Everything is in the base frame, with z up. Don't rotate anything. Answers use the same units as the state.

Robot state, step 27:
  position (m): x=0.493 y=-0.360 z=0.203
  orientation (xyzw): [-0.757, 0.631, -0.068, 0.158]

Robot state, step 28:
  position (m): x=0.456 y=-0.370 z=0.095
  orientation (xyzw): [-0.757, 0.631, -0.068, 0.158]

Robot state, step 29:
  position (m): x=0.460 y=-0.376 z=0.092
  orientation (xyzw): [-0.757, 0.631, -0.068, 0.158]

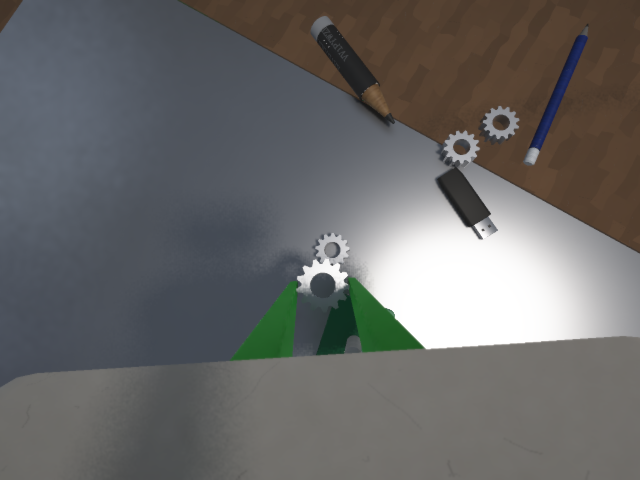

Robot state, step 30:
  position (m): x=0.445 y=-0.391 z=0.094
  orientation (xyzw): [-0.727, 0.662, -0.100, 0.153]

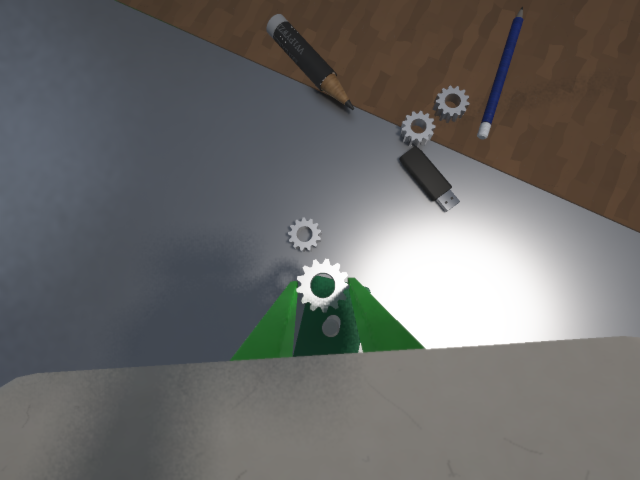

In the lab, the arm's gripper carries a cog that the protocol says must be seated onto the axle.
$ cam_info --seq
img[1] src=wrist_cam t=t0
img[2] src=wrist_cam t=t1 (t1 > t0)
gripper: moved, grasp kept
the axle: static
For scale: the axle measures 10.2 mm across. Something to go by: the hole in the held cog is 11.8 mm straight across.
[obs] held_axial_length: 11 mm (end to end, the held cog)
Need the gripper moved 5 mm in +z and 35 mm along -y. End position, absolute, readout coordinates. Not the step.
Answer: x=0.445 y=-0.426 z=0.099

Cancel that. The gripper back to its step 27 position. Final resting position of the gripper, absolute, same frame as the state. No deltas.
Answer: x=0.493 y=-0.360 z=0.203
